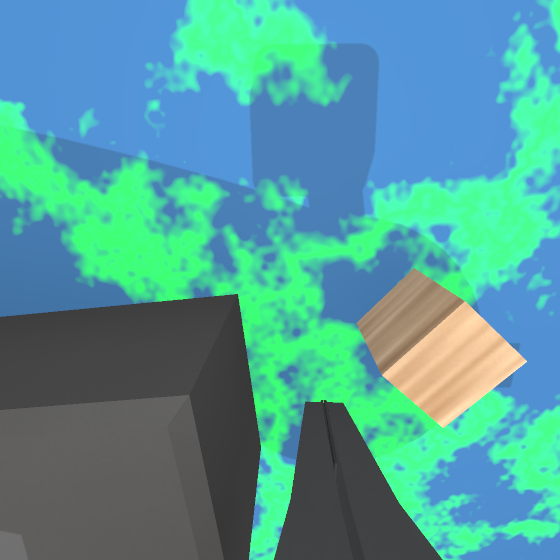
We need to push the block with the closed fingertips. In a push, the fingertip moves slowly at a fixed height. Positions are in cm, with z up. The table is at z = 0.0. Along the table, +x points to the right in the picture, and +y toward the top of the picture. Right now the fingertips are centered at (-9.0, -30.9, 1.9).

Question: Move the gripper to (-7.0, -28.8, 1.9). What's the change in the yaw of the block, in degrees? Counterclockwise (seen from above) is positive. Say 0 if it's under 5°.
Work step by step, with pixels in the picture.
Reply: The push goes from (322, 417) to (404, 350).
In the picture, it goes mostly right.
The center of mass is at (427, 339). Projected to the push's height, it's at (433, 346).
The push's line passes above the center of mass.
Pushing right, above the center of mass, turns it clockwise.
Answer: -27
